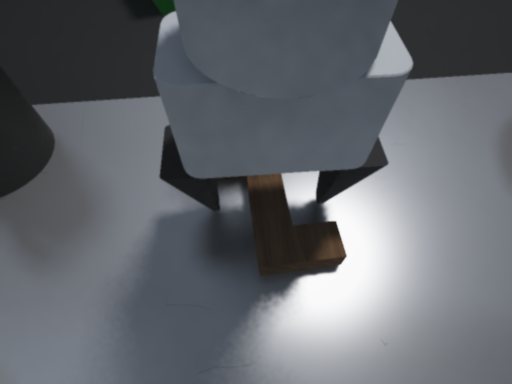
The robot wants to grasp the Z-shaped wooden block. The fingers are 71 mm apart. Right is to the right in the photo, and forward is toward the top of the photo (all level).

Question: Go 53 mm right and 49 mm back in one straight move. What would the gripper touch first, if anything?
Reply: The Z-shaped wooden block
